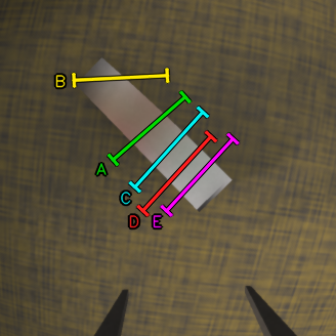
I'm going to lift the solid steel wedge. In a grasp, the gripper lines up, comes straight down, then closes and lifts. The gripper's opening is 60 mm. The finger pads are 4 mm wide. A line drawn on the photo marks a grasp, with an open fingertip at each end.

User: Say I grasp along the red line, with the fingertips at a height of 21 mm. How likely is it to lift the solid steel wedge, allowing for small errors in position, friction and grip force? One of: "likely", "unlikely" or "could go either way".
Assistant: likely
